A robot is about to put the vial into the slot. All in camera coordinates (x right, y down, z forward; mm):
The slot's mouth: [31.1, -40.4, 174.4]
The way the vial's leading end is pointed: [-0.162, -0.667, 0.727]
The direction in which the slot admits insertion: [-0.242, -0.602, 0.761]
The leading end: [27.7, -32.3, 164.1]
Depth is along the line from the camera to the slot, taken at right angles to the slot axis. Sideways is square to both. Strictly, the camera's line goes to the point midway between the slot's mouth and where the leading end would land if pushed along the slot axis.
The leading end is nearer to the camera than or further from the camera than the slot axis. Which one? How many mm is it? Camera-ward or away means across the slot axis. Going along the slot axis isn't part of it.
Nearer, 4.2 mm

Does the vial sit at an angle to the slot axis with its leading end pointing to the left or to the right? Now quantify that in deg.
Right, 6 degrees

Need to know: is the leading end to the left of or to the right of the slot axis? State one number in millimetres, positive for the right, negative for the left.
-4.8
